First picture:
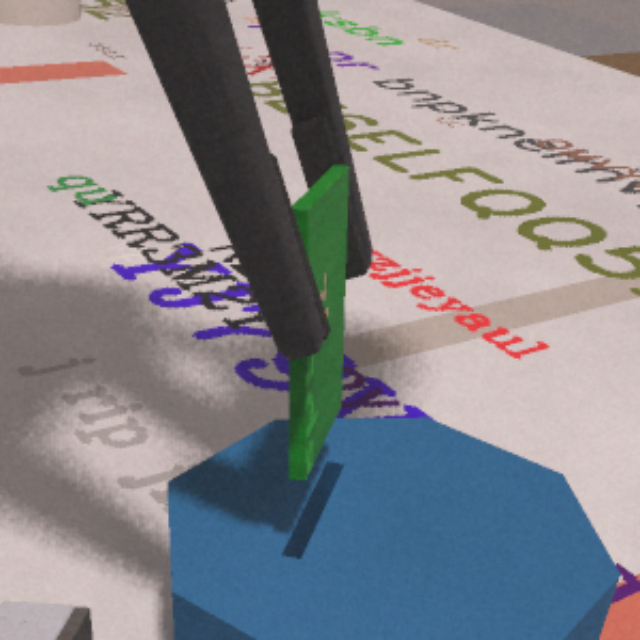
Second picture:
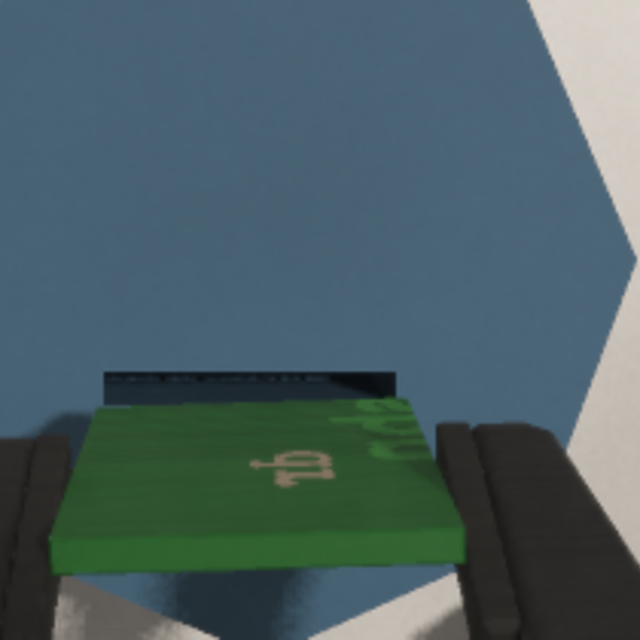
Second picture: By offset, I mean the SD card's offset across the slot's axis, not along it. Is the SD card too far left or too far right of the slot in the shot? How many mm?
Left, 0.9 mm
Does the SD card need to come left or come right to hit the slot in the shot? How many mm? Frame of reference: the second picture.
Right, 0.9 mm
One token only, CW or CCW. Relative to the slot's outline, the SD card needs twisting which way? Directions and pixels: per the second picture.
CW
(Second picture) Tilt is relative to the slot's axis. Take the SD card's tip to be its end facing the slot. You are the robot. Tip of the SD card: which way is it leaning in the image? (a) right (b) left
a
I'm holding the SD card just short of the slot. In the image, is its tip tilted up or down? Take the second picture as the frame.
Up
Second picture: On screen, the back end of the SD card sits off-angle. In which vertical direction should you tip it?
Up
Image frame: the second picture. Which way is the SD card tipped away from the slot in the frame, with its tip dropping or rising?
rising
